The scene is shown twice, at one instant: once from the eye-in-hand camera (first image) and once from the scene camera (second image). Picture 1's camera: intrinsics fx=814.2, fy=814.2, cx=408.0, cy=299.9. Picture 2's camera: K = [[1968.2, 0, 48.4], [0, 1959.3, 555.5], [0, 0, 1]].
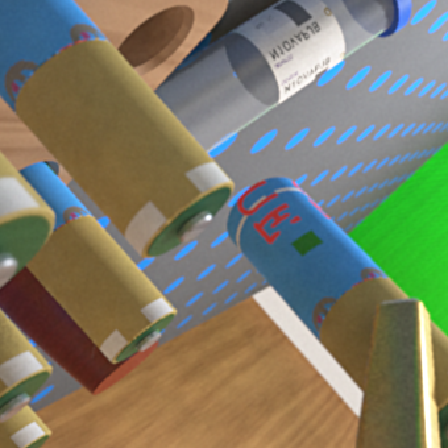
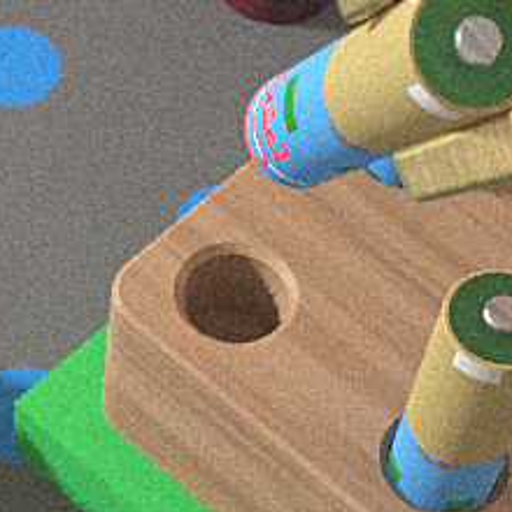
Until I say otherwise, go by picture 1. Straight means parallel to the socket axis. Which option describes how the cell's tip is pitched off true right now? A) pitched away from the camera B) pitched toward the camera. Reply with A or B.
A

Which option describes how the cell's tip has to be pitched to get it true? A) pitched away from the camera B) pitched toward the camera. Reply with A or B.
B

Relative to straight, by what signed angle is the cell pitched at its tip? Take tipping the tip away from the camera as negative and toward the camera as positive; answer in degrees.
-31°

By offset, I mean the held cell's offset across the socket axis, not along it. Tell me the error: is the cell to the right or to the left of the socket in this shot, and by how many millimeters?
To the left, 4.6 millimeters

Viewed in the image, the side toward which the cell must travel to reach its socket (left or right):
Right

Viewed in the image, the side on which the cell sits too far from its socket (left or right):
Left
